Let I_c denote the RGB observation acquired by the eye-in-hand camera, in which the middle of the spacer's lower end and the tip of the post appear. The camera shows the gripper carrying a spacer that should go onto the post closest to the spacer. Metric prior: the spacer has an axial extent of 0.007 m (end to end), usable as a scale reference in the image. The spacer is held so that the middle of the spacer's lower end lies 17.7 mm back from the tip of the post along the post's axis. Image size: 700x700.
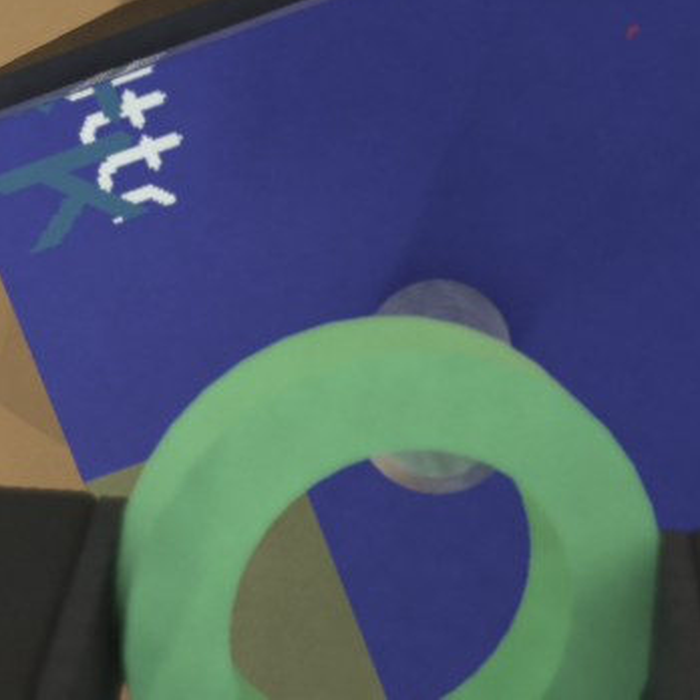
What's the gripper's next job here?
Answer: Swing the spacer's rear end 15° left, pivoting on its leading end. Move the spacer 3.3 mm right. Then guide it straight on.
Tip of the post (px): (438, 422)
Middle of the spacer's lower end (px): (373, 566)
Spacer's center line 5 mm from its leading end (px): (396, 605)
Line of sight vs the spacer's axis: 26°
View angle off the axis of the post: 18°
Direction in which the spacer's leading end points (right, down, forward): [-0.28, -0.14, 0.95]
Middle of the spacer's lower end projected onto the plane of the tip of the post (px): (383, 456)
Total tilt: 15°
